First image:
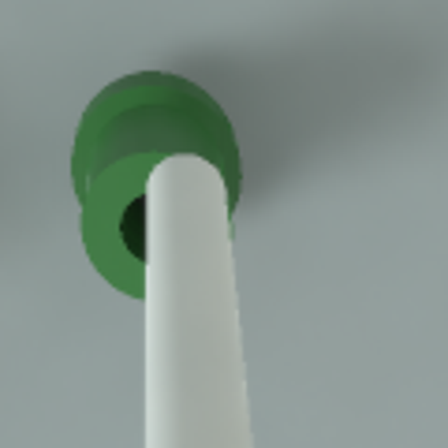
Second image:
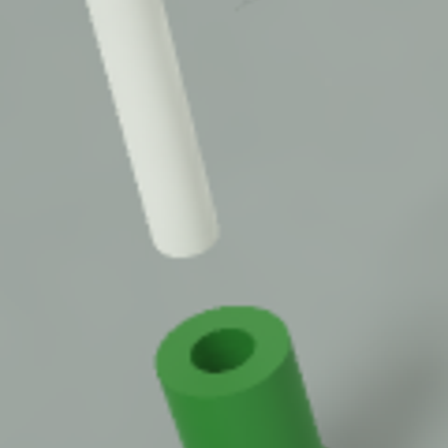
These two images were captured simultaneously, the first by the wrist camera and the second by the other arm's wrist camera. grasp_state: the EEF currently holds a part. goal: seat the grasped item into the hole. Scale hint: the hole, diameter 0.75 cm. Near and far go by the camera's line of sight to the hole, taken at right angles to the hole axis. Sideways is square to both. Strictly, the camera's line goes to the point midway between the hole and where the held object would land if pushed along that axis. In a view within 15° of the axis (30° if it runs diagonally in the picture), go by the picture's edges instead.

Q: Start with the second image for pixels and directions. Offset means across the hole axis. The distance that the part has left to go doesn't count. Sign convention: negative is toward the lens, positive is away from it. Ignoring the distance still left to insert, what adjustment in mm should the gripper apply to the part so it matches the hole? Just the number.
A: -7.2

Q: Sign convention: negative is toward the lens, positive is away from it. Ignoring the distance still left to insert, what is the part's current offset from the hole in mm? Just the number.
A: 7.2

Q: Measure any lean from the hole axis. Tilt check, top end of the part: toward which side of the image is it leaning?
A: Right

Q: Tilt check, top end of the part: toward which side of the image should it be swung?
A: Left

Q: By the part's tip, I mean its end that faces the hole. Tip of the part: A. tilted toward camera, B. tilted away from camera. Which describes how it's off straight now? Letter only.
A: B

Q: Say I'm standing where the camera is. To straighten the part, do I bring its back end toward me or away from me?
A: Away

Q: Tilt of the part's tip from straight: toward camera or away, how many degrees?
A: Away, 6°
